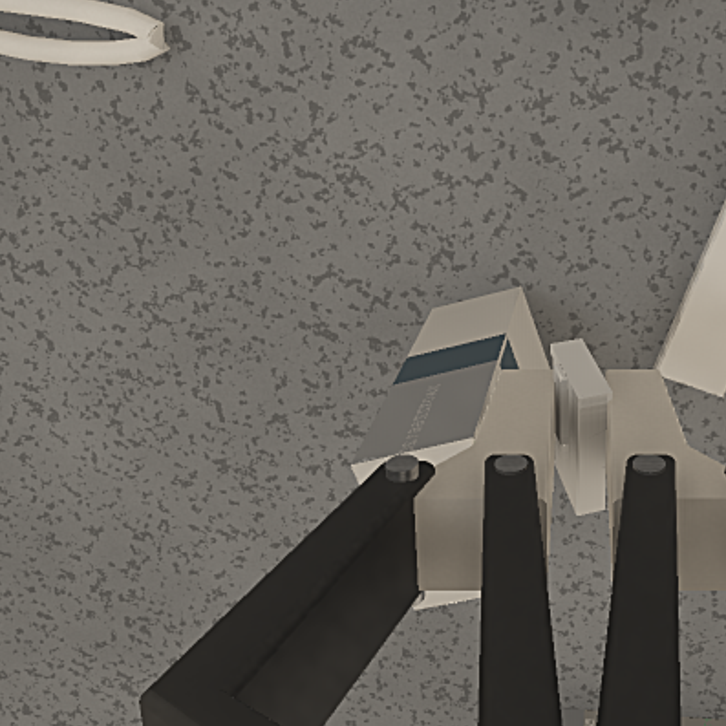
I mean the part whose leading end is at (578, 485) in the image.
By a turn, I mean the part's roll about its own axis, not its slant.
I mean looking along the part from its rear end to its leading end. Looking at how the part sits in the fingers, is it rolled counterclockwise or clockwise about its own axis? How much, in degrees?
Counterclockwise, 18 degrees
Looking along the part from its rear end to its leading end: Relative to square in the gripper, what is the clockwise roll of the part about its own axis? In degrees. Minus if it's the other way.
-18
